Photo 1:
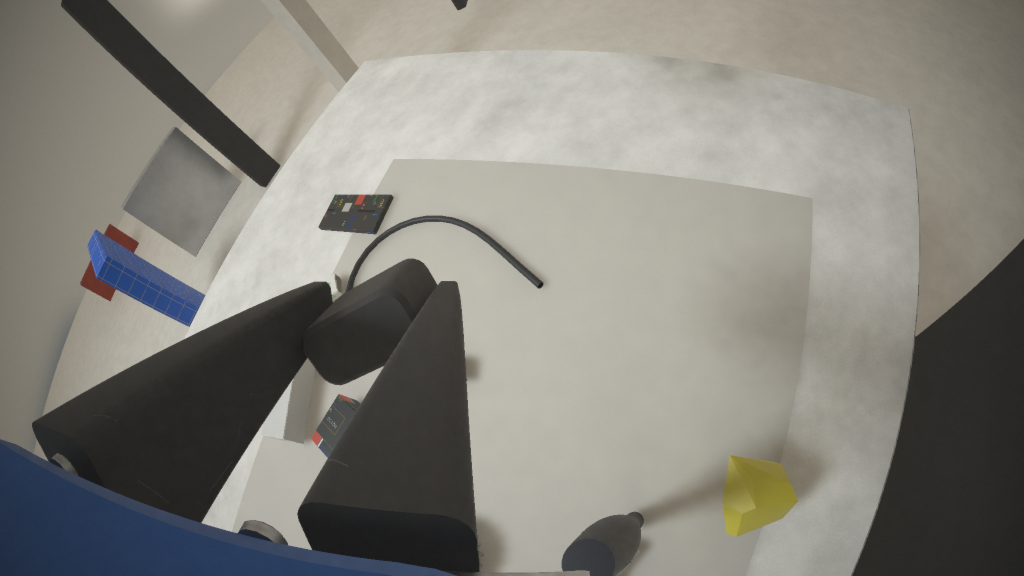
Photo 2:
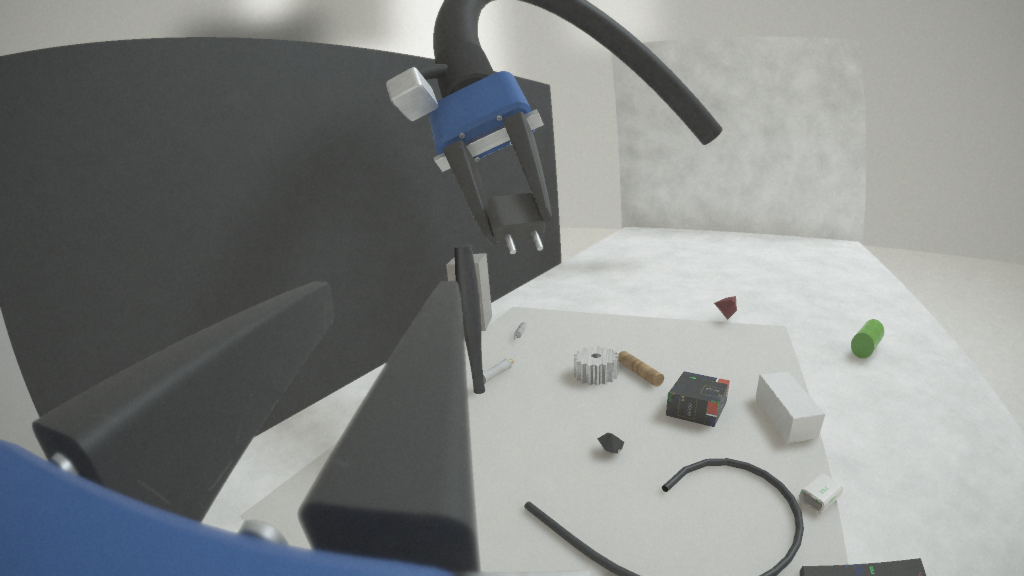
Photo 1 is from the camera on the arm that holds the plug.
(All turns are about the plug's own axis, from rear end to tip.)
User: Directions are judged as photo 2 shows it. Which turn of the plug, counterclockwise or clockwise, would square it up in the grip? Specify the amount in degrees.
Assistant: counterclockwise, 27°
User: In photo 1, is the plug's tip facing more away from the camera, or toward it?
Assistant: away
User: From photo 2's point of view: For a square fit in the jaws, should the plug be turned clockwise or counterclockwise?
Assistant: counterclockwise
